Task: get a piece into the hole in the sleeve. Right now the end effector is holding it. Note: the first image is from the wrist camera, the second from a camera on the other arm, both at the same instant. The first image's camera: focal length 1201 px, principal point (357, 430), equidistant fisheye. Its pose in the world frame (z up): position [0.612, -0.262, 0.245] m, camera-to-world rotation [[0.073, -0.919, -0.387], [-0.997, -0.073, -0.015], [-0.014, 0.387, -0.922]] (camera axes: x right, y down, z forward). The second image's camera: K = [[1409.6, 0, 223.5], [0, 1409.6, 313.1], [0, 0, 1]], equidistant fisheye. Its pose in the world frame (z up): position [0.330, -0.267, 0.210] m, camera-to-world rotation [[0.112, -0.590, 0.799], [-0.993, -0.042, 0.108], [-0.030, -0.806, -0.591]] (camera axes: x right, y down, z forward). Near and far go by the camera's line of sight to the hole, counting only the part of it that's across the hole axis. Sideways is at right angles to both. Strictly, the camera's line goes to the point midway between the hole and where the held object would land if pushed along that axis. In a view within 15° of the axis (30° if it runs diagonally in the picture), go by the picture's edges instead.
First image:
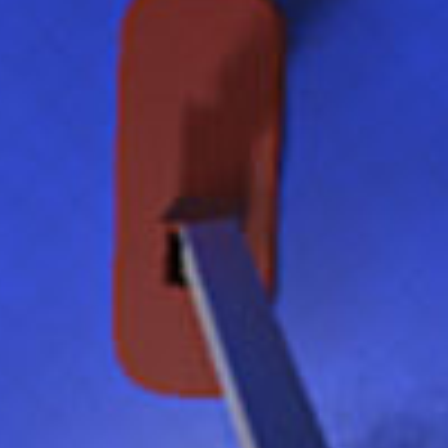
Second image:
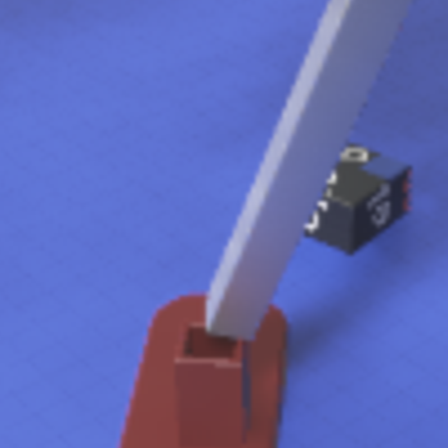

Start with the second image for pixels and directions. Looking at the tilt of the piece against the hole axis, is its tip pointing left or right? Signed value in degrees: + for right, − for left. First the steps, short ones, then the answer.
Tip at (230, 316)
50 mm back along its center line: (301, 157)
If it were straight, that would be at (222, 98)
The difference has a component of 74.2 px right
At about 5.54 px/mm, that's 74.2 / 5.54 = 13.4 mm
Its tail end leans asin(13.4 / 50) = 16° that way, so its tip points left
Answer: -16

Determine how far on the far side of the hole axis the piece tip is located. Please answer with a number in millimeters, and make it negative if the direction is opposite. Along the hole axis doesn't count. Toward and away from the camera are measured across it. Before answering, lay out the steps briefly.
The second image: tip at (230, 316), hole at (211, 341)
The first image: tip at (211, 245), hole at (194, 259)
Let g be the gap along the axis, d the offset away from the second image's camera, and s the offset to the right in the second image
s ≈ 4.0 mm
In the second image it looks 4.8 mm out along the axis: 0.8 g + 0.61 d - 0.01 s = 4.8
In the first image it looks -3.6 mm out along the axis: 0.29 g - 0.79 d - 0.54 s = -3.6
Solving: g = 3.6 mm, d = 3.2 mm
Answer: 3.2

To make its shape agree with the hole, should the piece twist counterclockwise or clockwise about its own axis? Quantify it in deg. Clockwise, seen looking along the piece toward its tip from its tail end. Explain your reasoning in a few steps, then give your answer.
Across its tip, its midline runs from (206, 312) to (254, 321)
Matched to the hole, that would run from (206, 310) to (253, 323)
So it's rolled about 7° counterclockwise
Answer: Clockwise, 7 degrees

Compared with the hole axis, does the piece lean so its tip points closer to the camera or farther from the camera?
Farther

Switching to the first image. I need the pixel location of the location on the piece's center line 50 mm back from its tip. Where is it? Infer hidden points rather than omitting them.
(273, 418)

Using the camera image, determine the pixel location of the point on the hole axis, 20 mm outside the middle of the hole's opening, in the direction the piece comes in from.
(177, 290)

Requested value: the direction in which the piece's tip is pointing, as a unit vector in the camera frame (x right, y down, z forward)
[-0.27, -0.62, 0.73]

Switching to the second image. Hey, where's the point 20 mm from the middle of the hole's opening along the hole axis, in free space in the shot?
(208, 259)

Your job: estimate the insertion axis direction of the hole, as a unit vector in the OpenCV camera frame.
[0.03, 0.81, 0.59]

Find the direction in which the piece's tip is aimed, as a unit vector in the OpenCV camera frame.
[-0.25, 0.57, 0.79]

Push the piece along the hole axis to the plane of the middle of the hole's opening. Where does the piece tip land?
(230, 331)

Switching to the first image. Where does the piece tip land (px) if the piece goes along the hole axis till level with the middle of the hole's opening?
(214, 240)
